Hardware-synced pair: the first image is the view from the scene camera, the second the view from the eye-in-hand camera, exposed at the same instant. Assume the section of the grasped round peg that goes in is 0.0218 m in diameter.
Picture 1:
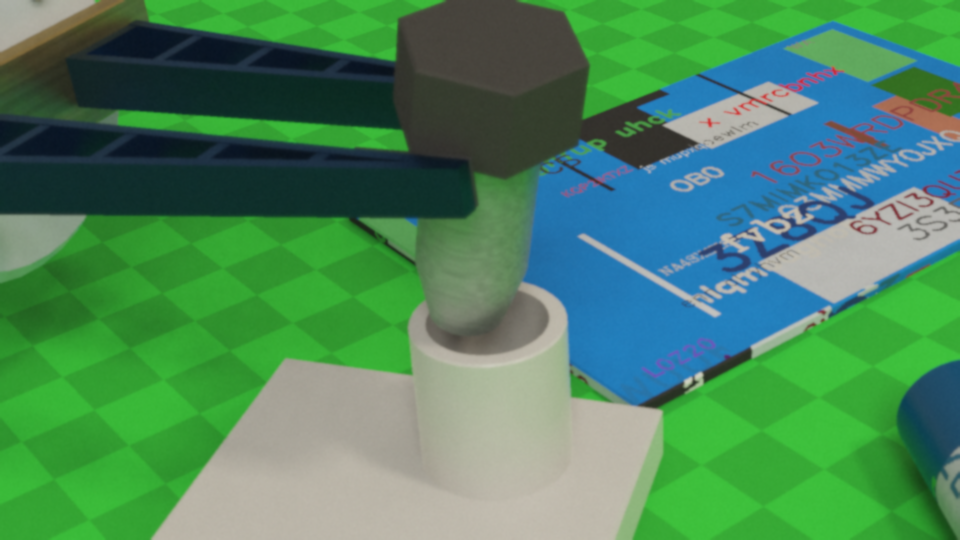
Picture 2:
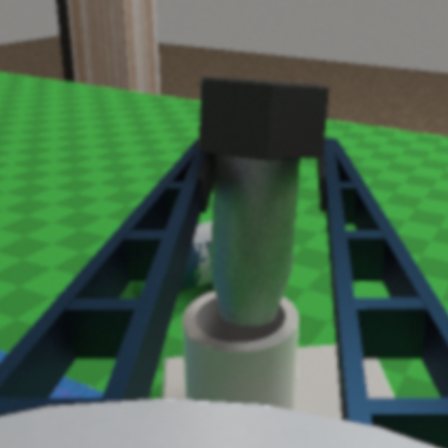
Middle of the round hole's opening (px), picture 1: (487, 320)
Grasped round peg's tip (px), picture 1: (466, 311)
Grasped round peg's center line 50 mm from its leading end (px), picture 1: (487, 97)
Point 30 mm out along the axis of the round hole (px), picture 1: (477, 186)
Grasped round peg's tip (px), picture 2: (247, 314)
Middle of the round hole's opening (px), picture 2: (240, 315)
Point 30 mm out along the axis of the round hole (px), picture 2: (239, 215)
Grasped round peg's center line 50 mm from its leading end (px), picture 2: (260, 128)
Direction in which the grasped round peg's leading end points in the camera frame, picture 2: [-0.07, 0.99, 0.15]
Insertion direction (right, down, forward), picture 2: [-0.02, 0.94, 0.34]
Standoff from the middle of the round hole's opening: 2.6 mm
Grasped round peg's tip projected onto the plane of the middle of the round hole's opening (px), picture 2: (247, 322)
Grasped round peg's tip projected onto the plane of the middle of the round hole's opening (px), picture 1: (467, 322)

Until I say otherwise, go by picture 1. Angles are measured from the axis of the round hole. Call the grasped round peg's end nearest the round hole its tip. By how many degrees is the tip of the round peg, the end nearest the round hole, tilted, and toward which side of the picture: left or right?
8.0° to the left

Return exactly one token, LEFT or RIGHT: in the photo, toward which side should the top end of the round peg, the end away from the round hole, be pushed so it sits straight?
LEFT

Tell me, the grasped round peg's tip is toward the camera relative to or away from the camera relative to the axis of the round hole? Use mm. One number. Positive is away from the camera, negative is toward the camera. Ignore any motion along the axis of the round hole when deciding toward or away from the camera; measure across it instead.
-0.2

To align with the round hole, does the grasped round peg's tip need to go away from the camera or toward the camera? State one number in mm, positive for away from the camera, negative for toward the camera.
0.2

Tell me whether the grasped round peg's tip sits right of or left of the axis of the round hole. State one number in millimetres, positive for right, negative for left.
-4.0

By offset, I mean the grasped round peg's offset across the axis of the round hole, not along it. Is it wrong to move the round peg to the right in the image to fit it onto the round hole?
No

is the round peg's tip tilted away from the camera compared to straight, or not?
yes

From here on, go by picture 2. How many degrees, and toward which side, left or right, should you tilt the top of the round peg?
3.9 degrees, left

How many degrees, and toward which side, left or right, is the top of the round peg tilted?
3.9 degrees, right
